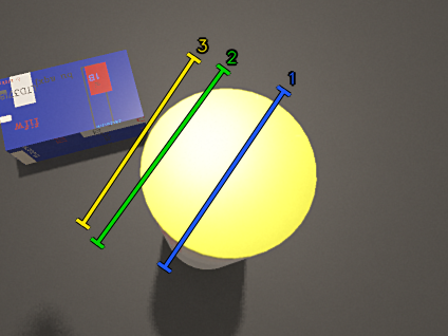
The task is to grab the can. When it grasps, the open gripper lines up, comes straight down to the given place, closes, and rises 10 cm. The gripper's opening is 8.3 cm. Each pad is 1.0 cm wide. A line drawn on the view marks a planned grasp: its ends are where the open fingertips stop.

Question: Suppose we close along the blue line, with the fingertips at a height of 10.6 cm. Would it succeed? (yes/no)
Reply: yes
